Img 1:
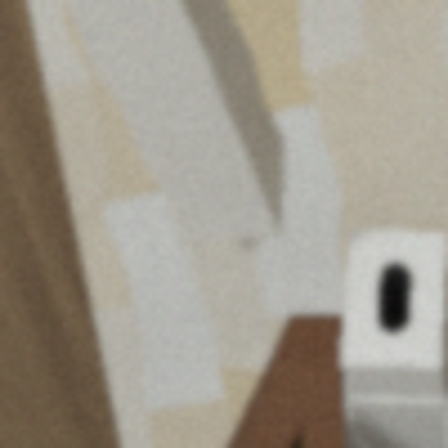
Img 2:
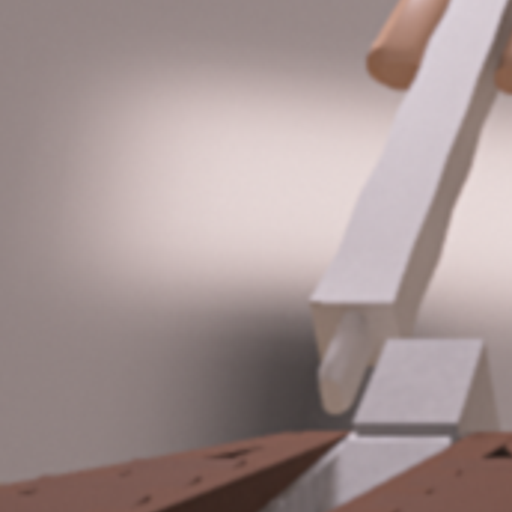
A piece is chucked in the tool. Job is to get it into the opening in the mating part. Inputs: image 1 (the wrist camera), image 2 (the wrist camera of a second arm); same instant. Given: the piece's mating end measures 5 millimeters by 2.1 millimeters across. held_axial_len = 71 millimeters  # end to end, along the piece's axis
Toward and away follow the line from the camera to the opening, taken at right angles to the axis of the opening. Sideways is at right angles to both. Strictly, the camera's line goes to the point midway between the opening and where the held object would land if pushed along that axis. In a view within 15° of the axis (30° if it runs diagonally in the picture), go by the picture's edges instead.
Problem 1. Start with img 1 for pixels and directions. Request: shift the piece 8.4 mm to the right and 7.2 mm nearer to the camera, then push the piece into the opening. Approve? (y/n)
No. Roll the piece 2° clockwise, as seen from its rear end. Then make that move, and push it straight in.
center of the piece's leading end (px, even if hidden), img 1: [251, 225]
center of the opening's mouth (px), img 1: [394, 297]
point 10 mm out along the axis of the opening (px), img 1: [384, 250]
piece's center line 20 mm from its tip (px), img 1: [201, 113]
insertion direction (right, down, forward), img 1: [0.04, 0.51, 0.86]
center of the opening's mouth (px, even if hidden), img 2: [446, 389]
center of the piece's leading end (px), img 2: [332, 397]
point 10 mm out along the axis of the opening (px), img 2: [477, 297]
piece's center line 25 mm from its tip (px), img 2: [410, 201]
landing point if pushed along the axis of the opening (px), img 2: [318, 428]
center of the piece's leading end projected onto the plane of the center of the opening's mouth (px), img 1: [257, 240]

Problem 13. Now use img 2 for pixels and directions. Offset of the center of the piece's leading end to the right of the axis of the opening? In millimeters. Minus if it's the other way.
-7.7

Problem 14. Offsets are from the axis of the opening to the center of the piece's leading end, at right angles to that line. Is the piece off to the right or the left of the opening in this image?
The left
